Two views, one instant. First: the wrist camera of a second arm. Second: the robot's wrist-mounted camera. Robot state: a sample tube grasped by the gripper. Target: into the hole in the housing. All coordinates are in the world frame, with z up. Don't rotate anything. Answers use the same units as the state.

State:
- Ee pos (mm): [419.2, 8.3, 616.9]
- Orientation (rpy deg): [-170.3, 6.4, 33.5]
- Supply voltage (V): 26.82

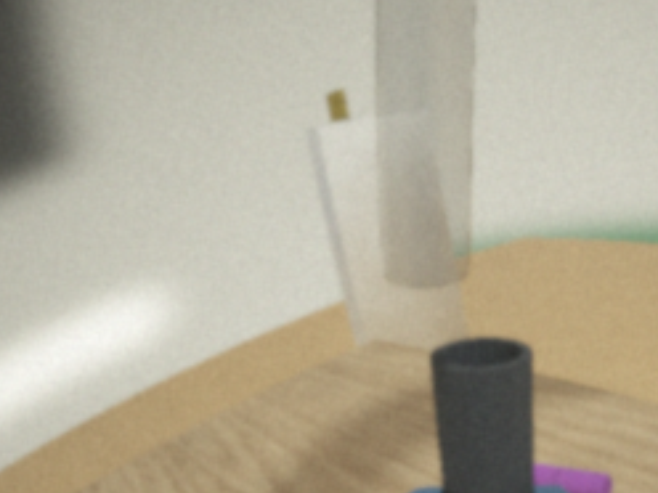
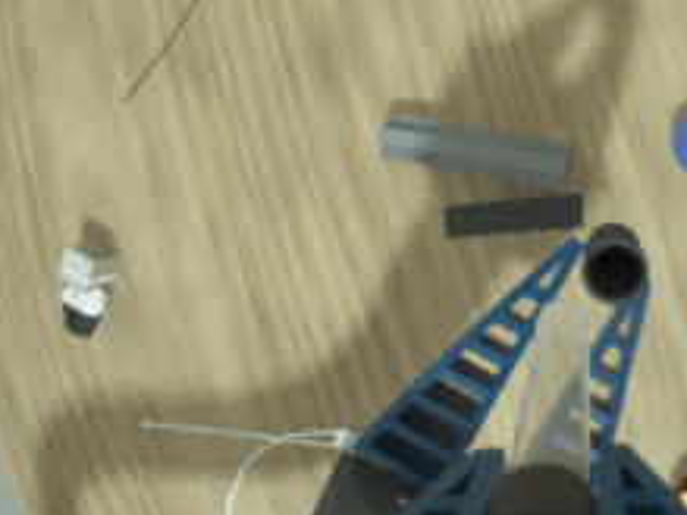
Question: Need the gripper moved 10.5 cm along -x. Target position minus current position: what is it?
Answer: [-105.0, 0.0, 0.0]
